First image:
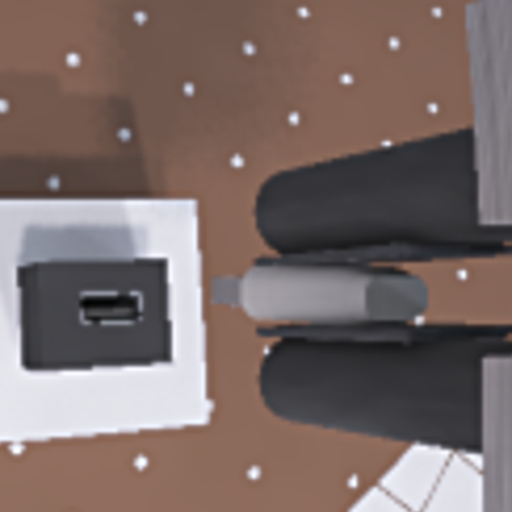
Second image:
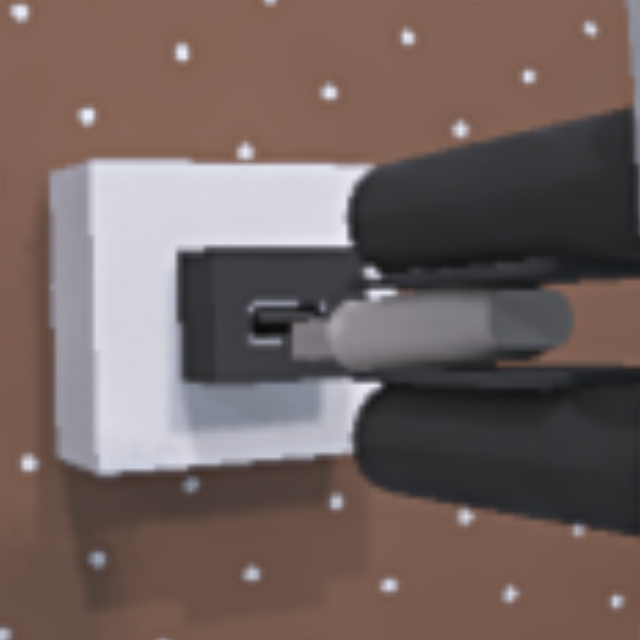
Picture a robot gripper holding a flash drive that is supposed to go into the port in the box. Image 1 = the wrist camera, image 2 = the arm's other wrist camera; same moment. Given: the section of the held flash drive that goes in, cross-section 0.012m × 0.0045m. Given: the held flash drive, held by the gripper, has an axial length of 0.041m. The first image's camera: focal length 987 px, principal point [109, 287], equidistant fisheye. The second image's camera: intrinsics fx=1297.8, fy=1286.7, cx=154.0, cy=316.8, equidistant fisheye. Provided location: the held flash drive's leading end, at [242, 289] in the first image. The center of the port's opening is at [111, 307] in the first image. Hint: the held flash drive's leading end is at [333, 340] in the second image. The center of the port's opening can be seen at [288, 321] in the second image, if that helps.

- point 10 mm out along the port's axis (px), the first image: [131, 305]
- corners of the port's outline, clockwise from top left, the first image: [79, 295], [140, 293], [142, 319], [81, 322]
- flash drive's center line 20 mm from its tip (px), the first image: [308, 293]
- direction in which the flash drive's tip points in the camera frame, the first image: [-0.37, -0.03, 0.93]
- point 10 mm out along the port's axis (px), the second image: [319, 323]
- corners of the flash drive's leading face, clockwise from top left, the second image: [290, 323], [372, 322], [374, 356], [292, 359]
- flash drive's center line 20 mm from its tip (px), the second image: [418, 331]
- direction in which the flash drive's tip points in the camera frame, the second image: [-0.36, 0.07, 0.93]
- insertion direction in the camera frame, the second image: [-0.37, -0.02, 0.93]
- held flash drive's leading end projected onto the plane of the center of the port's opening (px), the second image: [224, 332]
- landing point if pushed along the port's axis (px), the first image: [161, 299]
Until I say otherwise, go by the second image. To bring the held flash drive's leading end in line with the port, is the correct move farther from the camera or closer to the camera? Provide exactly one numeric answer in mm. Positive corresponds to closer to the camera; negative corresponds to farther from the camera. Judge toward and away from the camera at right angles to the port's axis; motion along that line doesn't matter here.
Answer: -11
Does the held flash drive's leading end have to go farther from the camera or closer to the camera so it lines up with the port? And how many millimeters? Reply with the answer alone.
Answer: 11 mm farther
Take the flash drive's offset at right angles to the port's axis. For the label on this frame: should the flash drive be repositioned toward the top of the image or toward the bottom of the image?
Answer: Top
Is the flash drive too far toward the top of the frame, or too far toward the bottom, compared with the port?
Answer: Too far toward the bottom
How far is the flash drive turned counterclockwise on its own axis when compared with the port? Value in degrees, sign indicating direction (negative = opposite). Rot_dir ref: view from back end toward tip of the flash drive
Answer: -0.9
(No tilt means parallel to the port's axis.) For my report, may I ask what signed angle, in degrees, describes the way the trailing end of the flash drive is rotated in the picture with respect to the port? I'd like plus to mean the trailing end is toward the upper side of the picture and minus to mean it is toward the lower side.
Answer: +5.1°
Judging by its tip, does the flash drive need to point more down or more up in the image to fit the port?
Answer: up
